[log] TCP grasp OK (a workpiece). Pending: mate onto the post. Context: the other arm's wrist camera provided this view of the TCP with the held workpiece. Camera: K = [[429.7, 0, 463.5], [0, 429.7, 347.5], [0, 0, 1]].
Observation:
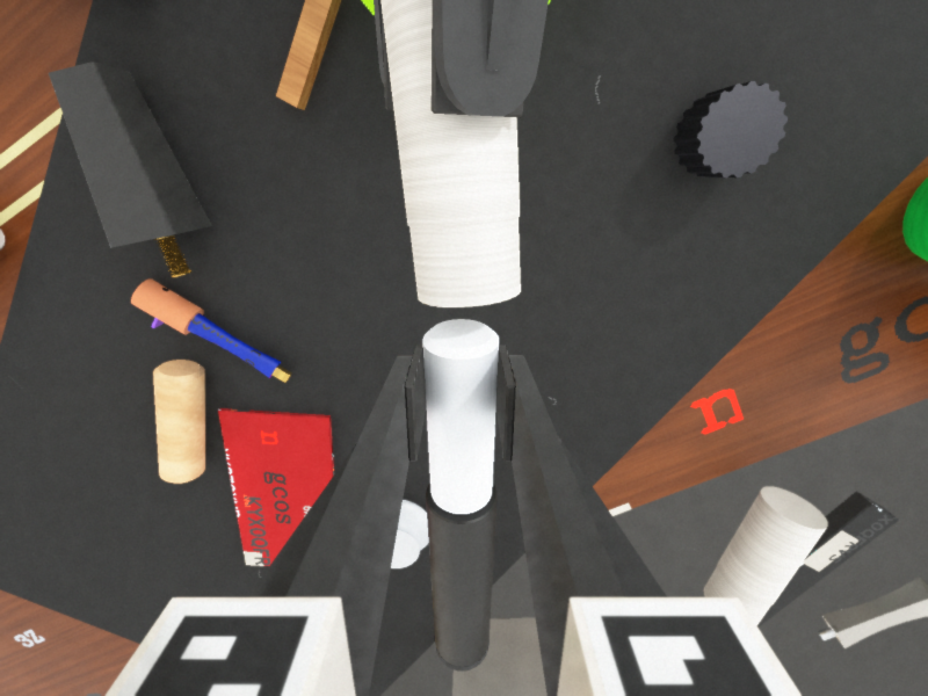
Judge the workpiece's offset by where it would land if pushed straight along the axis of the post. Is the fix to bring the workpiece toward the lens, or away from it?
Toward the lens, 5.2 mm.
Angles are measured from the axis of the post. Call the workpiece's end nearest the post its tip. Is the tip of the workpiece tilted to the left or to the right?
The tip is tilted to the right.
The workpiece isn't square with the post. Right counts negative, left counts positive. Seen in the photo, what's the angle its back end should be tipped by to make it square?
-5°
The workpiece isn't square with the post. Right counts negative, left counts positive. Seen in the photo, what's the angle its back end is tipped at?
5°
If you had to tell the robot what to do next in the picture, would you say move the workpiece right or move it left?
I'd say move it left.
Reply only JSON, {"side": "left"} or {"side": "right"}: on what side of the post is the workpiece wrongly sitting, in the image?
{"side": "right"}
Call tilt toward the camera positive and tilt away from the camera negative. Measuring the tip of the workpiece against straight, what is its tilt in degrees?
+10°
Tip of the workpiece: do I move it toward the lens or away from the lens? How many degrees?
Away from the lens, 10°
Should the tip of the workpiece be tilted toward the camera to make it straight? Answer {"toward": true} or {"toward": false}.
{"toward": false}
